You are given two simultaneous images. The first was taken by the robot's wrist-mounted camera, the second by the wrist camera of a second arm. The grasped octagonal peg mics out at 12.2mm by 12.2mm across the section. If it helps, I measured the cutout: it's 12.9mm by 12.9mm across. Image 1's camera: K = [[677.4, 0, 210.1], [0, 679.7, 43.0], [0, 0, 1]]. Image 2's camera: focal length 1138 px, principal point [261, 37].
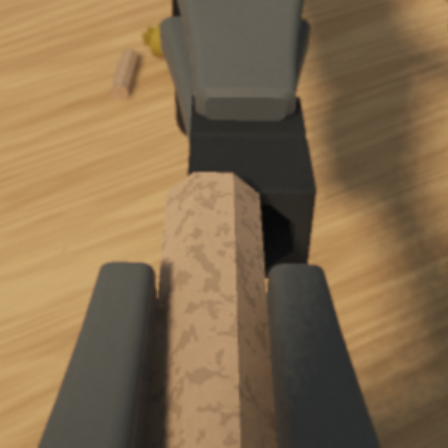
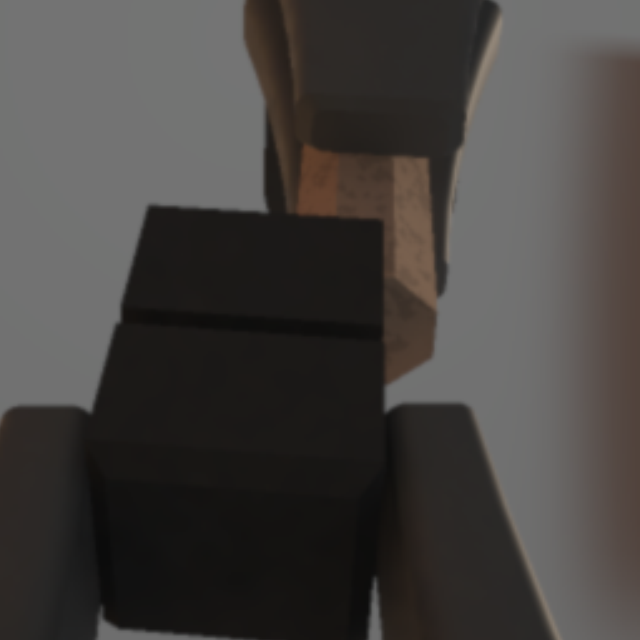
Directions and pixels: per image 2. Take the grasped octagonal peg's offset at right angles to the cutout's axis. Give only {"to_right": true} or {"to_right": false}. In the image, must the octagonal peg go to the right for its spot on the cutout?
{"to_right": false}

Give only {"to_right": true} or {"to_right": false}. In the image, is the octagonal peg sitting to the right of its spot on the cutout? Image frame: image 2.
{"to_right": true}

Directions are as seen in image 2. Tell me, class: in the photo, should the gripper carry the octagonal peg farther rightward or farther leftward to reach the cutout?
It should carry it farther leftward.

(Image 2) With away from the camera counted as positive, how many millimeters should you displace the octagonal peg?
-5.2 mm

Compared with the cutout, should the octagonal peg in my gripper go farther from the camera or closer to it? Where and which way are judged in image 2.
It should go closer to the camera.

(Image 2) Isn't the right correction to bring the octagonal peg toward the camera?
Yes
